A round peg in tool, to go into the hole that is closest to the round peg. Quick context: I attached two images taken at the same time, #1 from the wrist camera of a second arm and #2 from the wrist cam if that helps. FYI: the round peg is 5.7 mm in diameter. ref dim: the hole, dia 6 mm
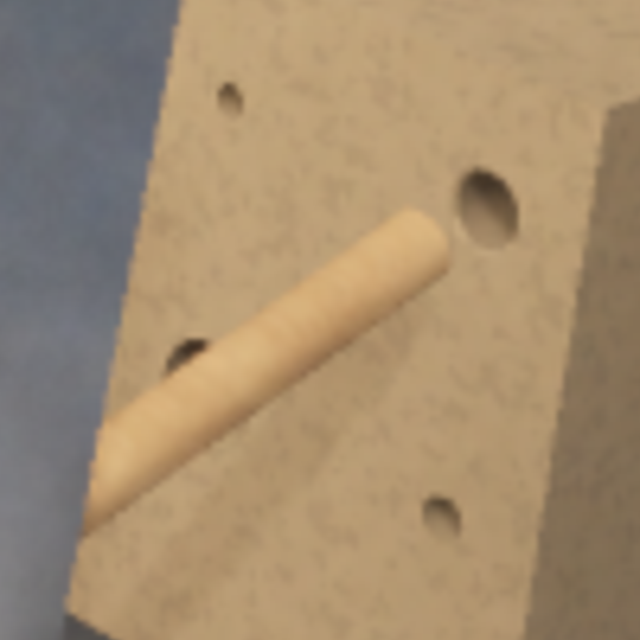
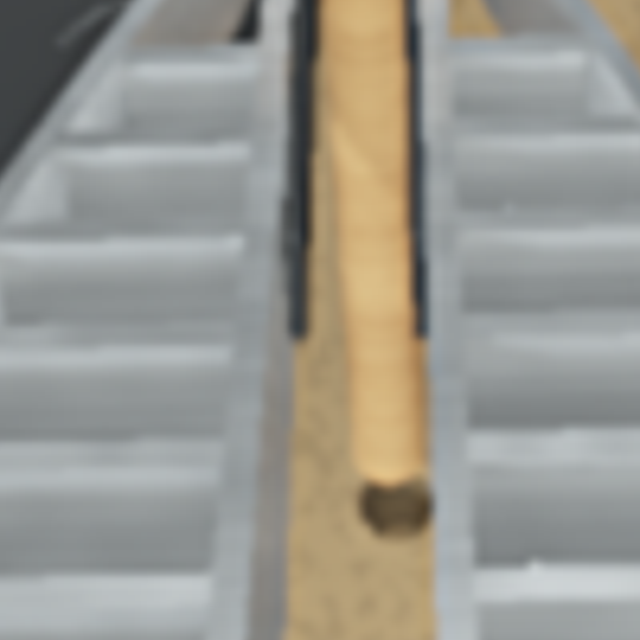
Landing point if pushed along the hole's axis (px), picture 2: (394,493)
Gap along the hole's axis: 7.1 mm
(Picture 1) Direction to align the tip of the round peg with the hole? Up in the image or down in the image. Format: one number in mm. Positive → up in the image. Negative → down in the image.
0.5
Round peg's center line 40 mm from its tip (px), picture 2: (366,39)
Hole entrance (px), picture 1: (484,212)
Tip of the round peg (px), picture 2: (389,453)
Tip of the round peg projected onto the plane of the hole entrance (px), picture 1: (485,219)
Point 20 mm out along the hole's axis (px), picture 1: (301,281)
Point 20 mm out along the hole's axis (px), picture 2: (383,379)
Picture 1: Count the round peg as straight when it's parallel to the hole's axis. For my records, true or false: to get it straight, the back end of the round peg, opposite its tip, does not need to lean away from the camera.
True
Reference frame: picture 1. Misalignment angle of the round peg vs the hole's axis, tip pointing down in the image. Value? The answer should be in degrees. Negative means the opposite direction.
-12
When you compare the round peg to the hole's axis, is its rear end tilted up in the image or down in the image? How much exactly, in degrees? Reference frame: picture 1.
Down, 12°
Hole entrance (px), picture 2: (396,500)
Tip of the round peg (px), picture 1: (422,243)
